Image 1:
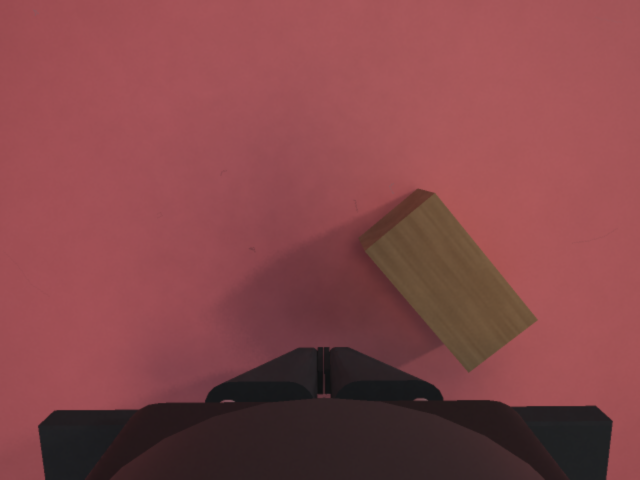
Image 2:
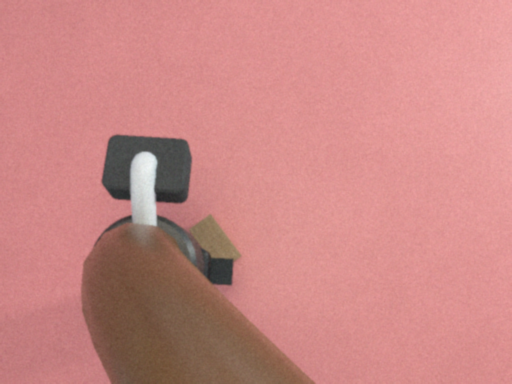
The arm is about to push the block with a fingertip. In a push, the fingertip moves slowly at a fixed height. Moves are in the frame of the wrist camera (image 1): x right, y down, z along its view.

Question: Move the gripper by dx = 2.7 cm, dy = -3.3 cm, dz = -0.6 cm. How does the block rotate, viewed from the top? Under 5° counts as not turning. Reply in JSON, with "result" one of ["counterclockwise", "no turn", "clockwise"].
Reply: {"result": "clockwise"}
